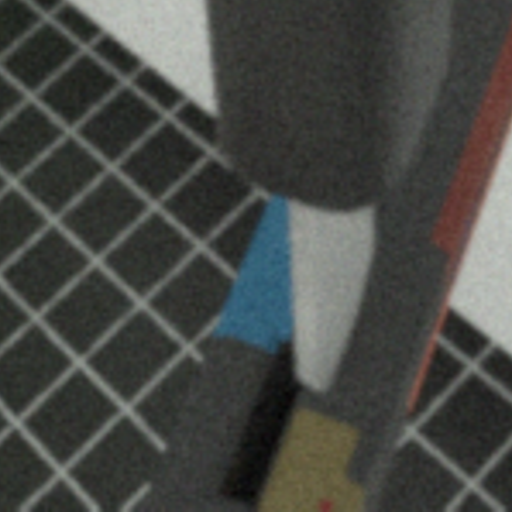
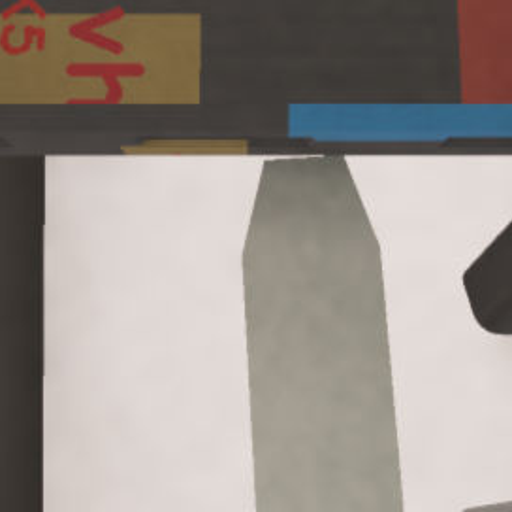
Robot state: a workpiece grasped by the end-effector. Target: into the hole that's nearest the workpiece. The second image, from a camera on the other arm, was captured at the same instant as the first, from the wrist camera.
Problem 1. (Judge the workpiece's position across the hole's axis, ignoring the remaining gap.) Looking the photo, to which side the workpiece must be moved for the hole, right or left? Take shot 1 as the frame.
Left
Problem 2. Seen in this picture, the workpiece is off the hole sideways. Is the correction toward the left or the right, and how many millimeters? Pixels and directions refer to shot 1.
Toward the left, 5.3 mm
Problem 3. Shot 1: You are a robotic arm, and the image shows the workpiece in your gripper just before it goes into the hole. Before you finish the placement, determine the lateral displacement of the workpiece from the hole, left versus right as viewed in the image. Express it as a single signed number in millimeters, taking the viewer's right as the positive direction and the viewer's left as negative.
+5.3 mm
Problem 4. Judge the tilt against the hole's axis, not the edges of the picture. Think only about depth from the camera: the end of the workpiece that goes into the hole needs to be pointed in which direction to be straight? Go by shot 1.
Away from the camera
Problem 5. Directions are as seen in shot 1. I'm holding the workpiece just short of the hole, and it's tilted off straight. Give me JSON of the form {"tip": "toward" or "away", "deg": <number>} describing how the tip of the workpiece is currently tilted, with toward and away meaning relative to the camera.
{"tip": "toward", "deg": 4}
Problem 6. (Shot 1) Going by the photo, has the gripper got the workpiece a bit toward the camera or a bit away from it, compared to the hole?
A bit away from the camera, 5.1 mm.
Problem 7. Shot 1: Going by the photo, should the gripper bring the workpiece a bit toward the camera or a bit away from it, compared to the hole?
A bit toward the camera, 5.1 mm.
